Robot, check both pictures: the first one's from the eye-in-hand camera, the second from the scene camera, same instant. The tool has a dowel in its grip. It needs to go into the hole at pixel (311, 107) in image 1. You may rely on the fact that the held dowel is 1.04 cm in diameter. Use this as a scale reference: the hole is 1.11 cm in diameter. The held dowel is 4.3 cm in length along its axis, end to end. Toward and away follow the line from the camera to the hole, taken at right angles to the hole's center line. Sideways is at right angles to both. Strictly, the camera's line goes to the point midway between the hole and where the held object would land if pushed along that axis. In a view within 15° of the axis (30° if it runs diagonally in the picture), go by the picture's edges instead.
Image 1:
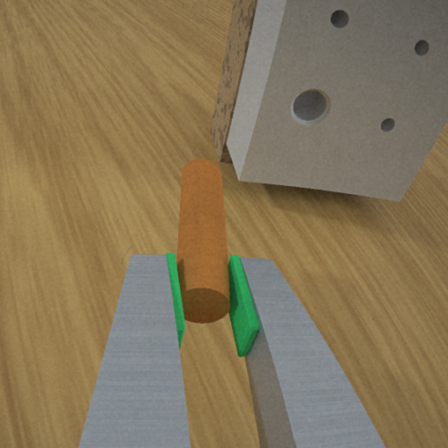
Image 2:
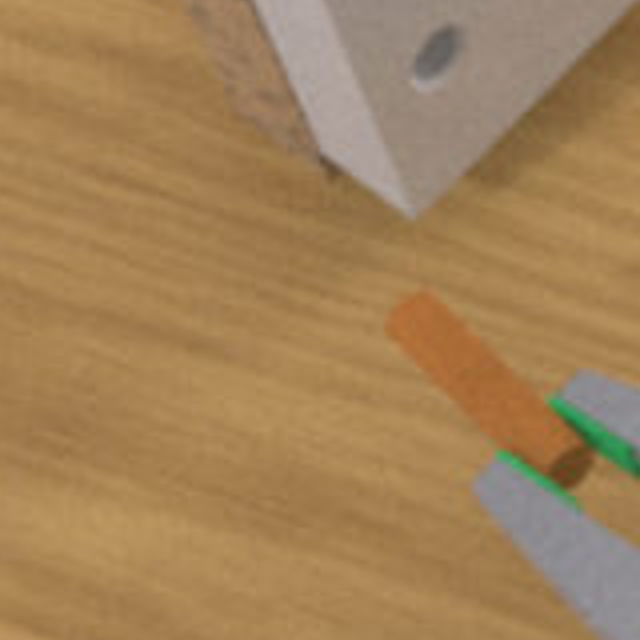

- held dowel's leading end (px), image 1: (201, 175)
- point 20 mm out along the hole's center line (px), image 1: (336, 144)
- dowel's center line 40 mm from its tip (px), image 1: (202, 294)
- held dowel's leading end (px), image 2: (411, 315)
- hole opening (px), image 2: (440, 57)
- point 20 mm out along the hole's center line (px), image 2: (527, 119)
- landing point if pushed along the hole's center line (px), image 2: (310, 240)
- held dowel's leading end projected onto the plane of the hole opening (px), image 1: (189, 127)
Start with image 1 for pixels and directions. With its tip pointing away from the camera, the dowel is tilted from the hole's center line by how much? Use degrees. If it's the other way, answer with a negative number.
+8.5
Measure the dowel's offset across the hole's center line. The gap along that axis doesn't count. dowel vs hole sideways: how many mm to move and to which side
36.5 mm, right
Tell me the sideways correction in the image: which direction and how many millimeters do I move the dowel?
Right, 36.5 mm
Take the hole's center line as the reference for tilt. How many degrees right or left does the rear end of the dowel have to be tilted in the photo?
4.2° right.
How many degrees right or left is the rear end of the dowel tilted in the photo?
4.2° left.
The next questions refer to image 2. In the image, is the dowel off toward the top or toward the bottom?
Bottom
